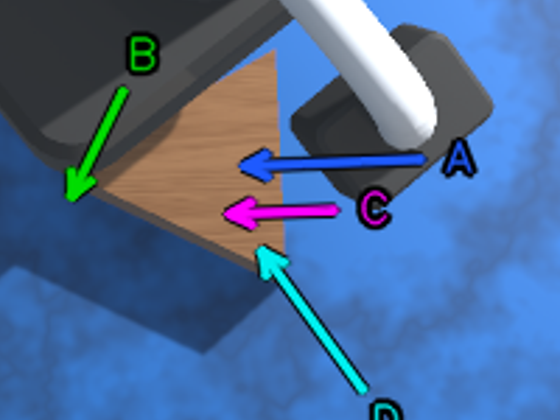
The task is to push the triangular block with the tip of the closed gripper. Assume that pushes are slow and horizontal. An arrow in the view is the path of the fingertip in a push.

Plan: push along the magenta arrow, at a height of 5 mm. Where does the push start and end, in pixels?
From (334, 210) to (229, 214)

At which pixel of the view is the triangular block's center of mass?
(207, 171)

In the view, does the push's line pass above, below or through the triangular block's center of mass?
Below it

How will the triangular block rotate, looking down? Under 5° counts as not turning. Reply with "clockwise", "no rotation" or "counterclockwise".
clockwise
